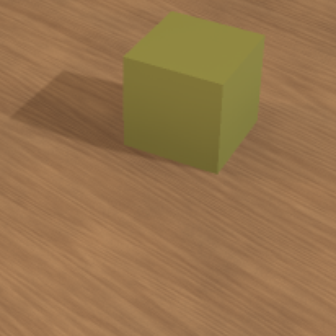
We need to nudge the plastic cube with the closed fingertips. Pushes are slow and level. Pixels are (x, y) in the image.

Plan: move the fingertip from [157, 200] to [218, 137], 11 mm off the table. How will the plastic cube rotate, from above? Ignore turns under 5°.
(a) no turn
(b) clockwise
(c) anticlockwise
c
